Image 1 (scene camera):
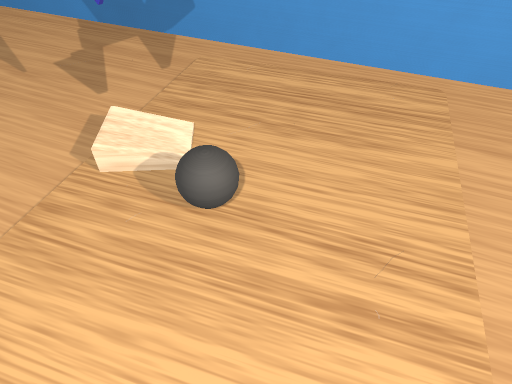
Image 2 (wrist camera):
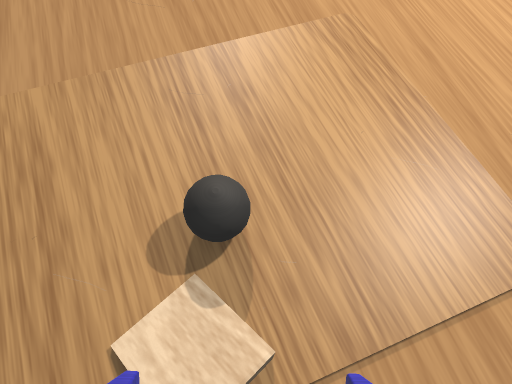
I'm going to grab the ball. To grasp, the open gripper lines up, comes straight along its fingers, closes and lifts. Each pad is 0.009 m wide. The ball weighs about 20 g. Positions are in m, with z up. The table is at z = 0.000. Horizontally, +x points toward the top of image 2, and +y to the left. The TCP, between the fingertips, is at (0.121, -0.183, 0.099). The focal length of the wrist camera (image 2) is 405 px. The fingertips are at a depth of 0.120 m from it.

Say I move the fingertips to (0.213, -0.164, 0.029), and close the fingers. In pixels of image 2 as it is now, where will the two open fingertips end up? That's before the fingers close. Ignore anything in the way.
(156, 214) and (265, 217)

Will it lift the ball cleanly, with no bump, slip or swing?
No
